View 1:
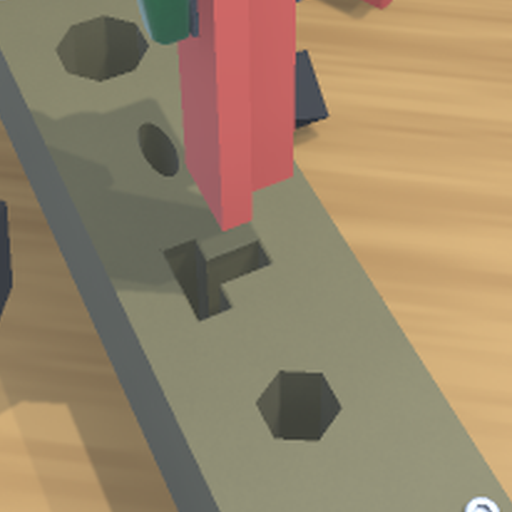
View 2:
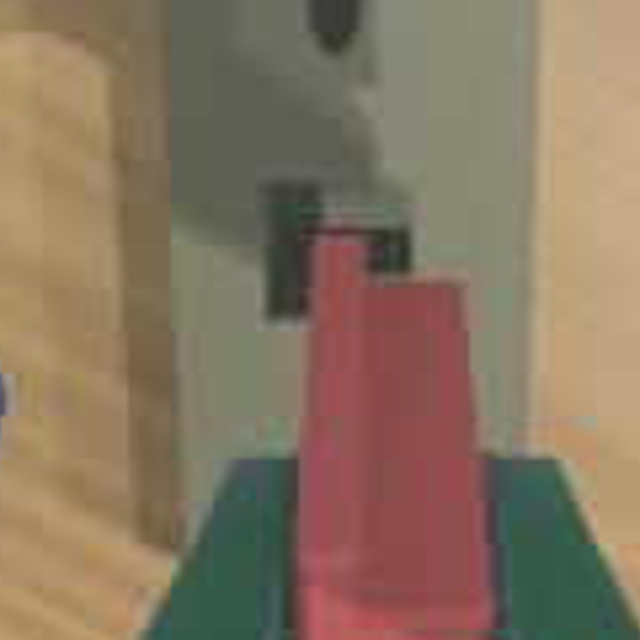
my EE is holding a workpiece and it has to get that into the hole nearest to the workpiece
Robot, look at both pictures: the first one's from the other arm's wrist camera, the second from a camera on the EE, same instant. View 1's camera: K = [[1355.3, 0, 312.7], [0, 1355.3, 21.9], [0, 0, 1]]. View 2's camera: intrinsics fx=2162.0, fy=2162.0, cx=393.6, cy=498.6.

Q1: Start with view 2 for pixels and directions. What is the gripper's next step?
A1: Move the workpiece 6 mm left and 2 mm away from the camera. Then push it straight in.
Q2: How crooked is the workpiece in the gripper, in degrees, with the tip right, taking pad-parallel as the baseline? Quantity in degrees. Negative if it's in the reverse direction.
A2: -1
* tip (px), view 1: [245, 185]
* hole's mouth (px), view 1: [222, 267]
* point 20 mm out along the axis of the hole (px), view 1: [220, 196]
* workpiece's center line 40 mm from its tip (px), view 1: [242, 17]
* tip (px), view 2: [388, 298]
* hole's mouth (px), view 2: [337, 253]
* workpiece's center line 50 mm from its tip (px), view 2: [393, 528]
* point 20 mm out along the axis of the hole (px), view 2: [335, 324]
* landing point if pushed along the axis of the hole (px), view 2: [387, 237]
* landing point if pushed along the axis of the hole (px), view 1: [247, 247]
